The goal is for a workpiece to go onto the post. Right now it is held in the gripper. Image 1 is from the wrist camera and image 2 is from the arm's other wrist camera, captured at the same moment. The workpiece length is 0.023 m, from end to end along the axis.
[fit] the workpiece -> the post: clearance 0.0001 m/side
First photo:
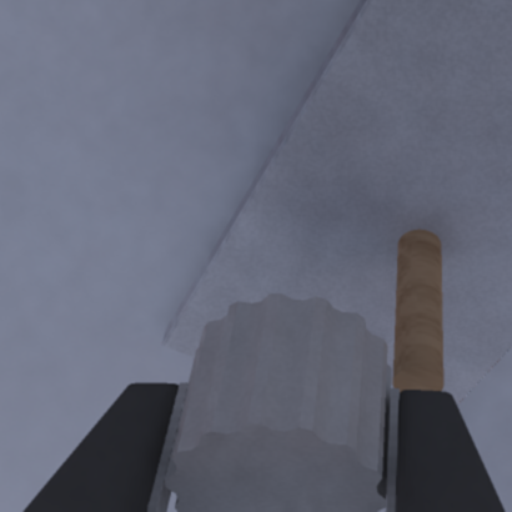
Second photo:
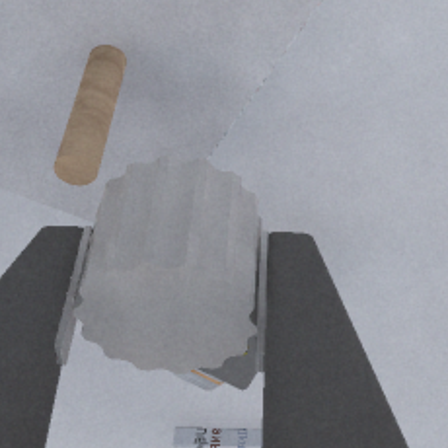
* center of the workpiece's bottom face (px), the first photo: [294, 362]
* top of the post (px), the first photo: [418, 383]
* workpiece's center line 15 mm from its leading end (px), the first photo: [282, 443]
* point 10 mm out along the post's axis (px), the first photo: [417, 435]
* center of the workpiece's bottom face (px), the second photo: [180, 213]
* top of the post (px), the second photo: [75, 170]
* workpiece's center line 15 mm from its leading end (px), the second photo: [171, 280]
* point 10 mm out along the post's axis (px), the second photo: [63, 212]
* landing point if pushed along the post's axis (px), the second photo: [182, 201]
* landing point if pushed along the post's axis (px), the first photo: [296, 348]
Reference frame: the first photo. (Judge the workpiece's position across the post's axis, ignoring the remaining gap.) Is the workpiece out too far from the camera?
No
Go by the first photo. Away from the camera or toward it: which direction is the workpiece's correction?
Away from the camera.
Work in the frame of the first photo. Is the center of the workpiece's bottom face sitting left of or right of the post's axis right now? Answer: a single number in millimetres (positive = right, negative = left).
-20
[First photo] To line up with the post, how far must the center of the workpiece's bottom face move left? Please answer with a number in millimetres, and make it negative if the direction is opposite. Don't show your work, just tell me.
-20
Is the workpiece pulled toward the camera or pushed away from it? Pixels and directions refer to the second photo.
pushed
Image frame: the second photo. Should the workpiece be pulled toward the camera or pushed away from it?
pulled
